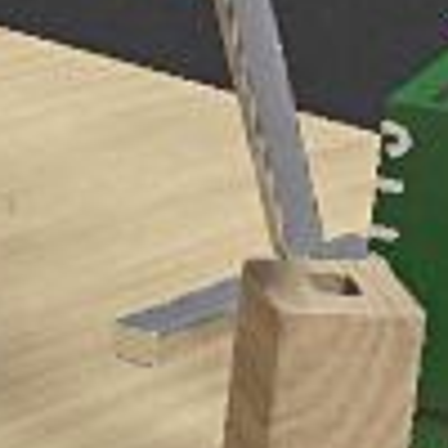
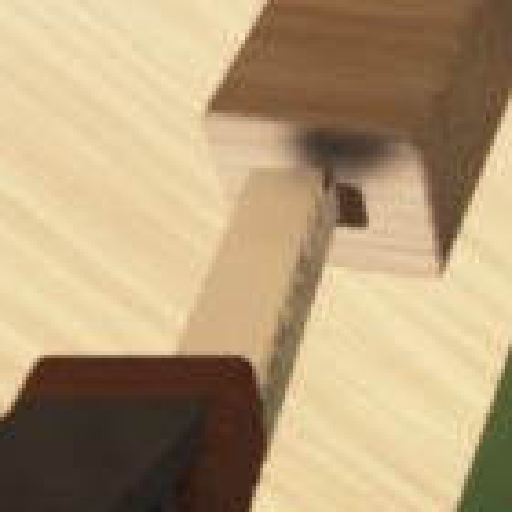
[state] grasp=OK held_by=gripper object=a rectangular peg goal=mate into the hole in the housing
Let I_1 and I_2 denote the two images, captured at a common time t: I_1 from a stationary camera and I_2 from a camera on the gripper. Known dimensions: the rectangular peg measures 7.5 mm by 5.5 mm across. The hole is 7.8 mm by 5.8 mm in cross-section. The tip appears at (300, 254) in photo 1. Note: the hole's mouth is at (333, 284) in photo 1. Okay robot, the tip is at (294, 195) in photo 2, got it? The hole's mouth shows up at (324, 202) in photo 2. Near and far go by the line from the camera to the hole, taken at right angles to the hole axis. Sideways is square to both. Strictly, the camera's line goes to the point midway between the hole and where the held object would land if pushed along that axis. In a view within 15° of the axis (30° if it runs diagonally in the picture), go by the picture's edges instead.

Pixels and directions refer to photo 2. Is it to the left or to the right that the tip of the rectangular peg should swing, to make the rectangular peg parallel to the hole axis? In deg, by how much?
Right, 3°
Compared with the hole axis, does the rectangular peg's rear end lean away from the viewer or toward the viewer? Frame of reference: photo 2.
Toward
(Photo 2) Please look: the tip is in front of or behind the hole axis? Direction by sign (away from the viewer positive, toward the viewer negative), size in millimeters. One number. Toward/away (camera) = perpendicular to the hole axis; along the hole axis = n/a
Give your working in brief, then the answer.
Photo 2: tip at (294, 195), hole at (324, 202)
Photo 1: tip at (300, 254), hole at (333, 284)
Let g be the gap along the axis, d the offset away from photo 2's camera, and s the offset to the right in photo 2
s ≈ -2.6 mm
In photo 2 it looks 0.5 mm out along the axis: 0.77 g + 0.63 d + 0.01 s = 0.5
In photo 1 it looks -4.3 mm across the axis (right is positive): 0.98 d + 0.19 s = -4.3
Solving: g = 3.9 mm, d = -3.9 mm
=> -3.9
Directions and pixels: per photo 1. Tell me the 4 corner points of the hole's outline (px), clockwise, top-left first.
(302, 273), (348, 274), (365, 295), (318, 293)
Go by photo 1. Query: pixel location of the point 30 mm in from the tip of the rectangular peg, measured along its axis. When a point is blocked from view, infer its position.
(245, 12)
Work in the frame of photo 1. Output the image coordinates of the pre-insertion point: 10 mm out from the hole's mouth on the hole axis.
(343, 205)
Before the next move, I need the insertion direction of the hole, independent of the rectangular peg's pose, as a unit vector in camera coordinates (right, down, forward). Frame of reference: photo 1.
[-0.06, 0.95, 0.30]
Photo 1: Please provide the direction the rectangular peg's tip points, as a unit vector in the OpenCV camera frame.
[0.24, 0.96, 0.11]
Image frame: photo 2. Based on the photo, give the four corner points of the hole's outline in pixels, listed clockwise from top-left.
(276, 173), (361, 185), (371, 230), (289, 219)
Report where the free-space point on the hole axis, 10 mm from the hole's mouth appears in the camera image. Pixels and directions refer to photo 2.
(286, 284)
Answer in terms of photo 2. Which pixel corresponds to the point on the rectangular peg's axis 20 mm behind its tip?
(248, 322)
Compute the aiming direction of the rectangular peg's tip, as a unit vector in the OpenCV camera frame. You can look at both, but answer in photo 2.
[-0.01, -0.57, 0.82]
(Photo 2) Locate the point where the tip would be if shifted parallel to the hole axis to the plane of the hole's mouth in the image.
(309, 164)
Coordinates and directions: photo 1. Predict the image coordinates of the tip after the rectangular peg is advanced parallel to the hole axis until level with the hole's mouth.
(297, 284)
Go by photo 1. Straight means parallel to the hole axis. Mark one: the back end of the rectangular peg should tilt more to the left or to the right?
right
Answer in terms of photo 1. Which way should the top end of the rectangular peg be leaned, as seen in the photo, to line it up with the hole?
Right
